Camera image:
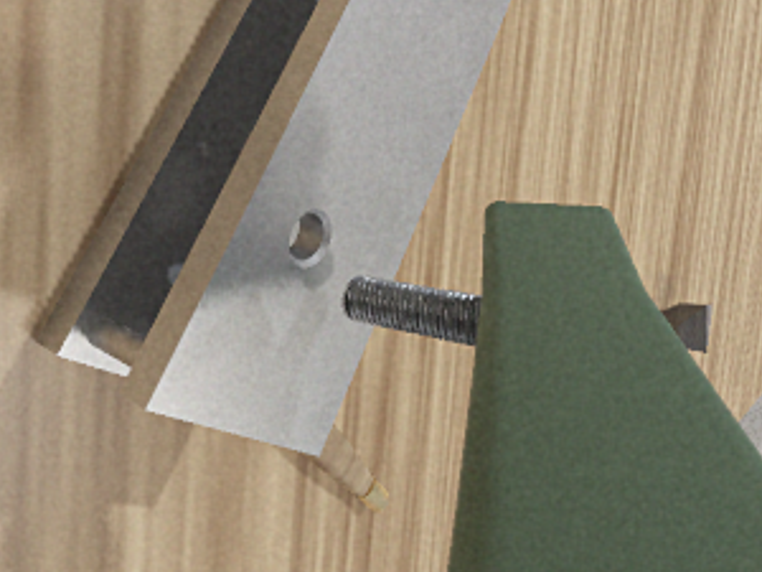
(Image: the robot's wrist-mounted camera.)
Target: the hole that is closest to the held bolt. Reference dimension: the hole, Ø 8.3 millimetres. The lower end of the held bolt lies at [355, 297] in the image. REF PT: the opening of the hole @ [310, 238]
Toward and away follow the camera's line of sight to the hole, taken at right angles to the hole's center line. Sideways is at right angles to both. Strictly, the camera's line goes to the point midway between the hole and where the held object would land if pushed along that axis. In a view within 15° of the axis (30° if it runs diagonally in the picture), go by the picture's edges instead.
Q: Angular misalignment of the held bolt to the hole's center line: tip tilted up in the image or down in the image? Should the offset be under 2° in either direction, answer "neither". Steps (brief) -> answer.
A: Tip at [355, 297]
20 mm back along its center line: [453, 316]
If it were straight, that would be at [449, 333]
The difference has a component of 17.1 px up in the image
At about 6.52 px/mm, that's 17.1 / 6.52 = 2.6 mm
Its rear end leans asin(2.6 / 20) = 7° that way, so its tip points down in the image
So: Down
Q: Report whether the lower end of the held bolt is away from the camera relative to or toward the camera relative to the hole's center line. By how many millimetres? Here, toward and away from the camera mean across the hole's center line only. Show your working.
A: Tip at [355, 297], hole at [310, 238]
Gap along the axis ≈ 7.1 mm
Pushed straight in, it lands at [325, 286]
Its miss has a component of 30.6 px away from the camera
Scale that way ≈ 3.74 px/mm
Offset = 30.6 / 3.74 = 8.2 mm
So: Away, 8.2 mm
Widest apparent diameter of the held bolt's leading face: 46 px
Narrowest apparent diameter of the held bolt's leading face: 27 px
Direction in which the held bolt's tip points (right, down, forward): [-0.83, -0.01, 0.56]
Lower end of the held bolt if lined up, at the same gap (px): [341, 248]
